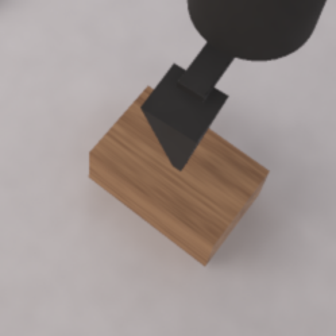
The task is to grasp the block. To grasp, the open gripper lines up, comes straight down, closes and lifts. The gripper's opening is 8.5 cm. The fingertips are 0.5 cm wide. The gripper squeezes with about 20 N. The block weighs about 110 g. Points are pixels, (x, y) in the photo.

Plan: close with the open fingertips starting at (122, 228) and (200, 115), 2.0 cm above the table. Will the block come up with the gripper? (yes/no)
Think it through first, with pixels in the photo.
Way in: clear.
The fingers overlap it by 1.7 cm from their tips.
Width at the pads: 5.5 cm
Once gripped, the pads press on it head-on.
Weight: about 110 g
Center of mass: (176, 174), 0.8 cm horizontally from the middle of where it's gripped
The pads can hold that.
Answer: yes
